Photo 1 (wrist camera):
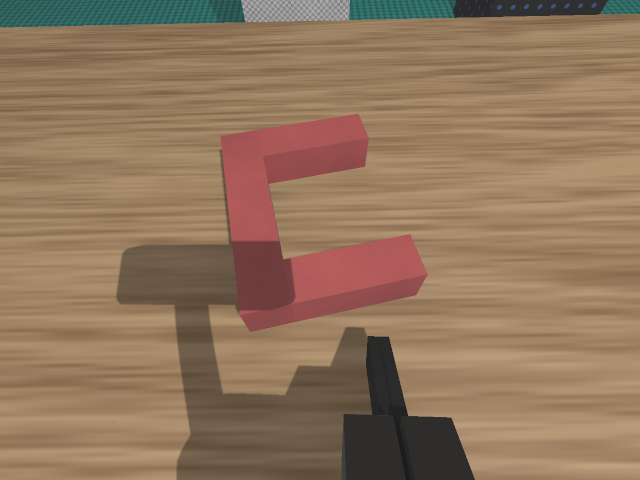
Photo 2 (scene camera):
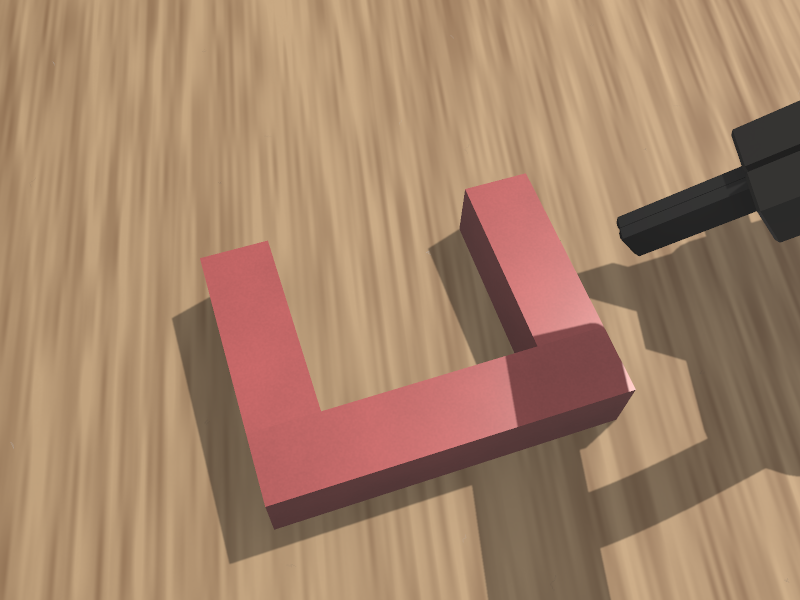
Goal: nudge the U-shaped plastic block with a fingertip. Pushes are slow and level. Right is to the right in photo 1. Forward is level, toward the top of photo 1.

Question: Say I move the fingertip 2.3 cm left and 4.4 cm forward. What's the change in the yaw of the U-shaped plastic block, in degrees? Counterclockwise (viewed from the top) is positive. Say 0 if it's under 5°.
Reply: 0
